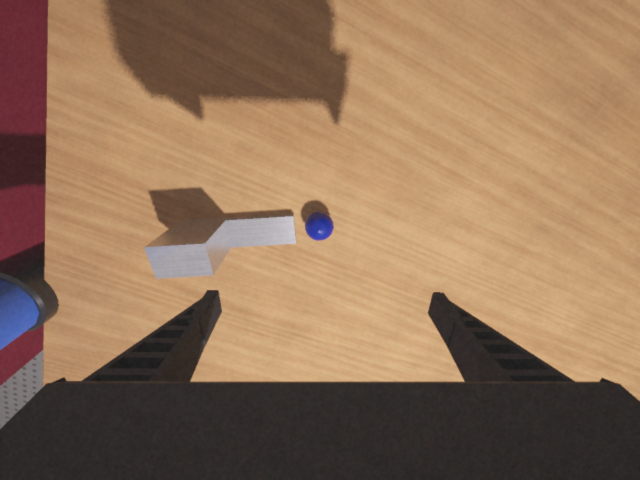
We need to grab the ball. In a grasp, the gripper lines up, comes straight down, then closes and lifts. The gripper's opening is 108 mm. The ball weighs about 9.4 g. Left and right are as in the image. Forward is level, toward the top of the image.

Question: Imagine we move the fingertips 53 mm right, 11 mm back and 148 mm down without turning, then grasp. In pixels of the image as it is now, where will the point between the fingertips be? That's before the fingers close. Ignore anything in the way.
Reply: (370, 220)

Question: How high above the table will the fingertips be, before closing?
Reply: 19 mm

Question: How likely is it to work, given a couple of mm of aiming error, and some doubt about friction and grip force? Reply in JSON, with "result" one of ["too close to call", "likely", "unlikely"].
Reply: {"result": "unlikely"}

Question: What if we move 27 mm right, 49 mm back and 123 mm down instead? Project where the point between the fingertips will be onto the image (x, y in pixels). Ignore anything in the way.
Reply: (347, 265)

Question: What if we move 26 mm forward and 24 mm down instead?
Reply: (325, 236)

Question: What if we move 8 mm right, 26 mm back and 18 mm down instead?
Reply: (337, 317)

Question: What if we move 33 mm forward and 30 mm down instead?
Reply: (324, 221)
